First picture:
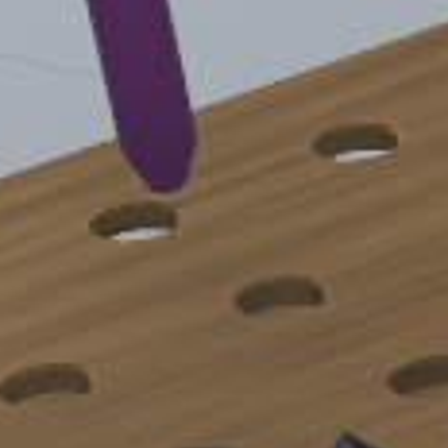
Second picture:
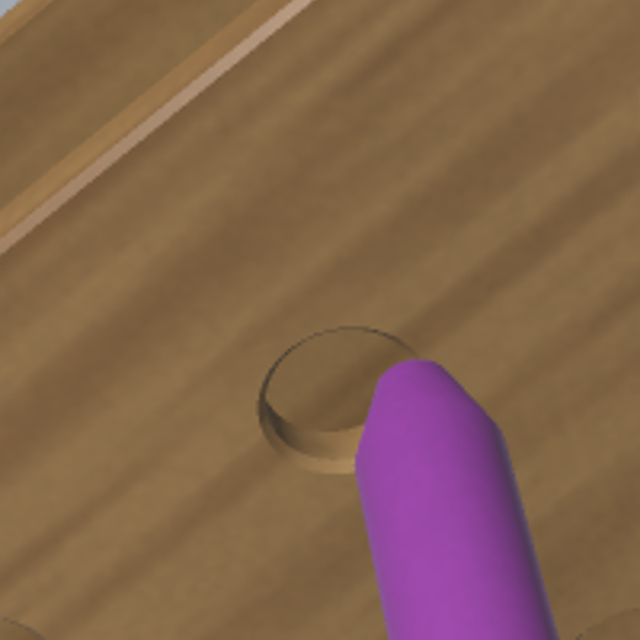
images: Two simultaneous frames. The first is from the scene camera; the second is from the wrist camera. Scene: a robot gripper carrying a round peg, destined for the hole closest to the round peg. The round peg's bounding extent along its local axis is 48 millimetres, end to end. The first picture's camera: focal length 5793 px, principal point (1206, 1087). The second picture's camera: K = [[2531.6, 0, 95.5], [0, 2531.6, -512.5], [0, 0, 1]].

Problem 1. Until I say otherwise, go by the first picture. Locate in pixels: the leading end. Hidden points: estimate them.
(167, 182)
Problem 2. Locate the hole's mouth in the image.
(136, 220)
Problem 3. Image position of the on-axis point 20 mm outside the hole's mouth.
(100, 1)
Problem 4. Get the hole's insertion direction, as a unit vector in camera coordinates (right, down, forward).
[0.06, 0.84, 0.54]
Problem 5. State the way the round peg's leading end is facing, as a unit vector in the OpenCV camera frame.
[0.07, 0.76, 0.65]
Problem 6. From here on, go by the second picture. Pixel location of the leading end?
(413, 387)
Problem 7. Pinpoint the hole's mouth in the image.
(344, 401)
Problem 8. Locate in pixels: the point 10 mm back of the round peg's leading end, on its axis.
(457, 572)
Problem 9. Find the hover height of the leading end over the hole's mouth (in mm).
2.3 mm
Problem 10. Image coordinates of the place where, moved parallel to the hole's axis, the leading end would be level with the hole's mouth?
(403, 354)
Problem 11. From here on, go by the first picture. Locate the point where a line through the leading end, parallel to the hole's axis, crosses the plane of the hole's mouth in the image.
(171, 207)
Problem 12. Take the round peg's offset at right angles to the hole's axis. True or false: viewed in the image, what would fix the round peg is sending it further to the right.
False
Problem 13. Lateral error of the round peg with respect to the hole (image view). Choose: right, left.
Right
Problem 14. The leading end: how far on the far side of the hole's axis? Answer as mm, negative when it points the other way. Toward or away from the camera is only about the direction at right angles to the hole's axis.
1.8
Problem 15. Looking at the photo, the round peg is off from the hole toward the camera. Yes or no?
No
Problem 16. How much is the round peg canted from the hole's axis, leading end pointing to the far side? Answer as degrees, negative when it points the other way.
8
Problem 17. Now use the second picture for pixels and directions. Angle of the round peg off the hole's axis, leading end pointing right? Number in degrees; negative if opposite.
3
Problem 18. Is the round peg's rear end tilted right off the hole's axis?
no
